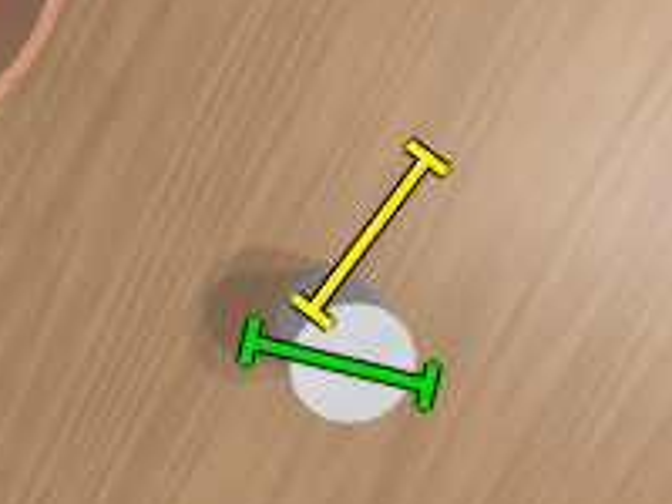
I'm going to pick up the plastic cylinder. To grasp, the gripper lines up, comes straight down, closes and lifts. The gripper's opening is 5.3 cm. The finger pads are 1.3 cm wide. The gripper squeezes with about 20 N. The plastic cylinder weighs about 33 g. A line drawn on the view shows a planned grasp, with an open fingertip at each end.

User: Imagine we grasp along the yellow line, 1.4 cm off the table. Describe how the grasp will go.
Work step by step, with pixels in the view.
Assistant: Open fingertips: (311, 310) and (427, 158)
Way in: a finger hits the plastic cylinder at (305, 325).
Answer: A finger hits the plastic cylinder on the way in.
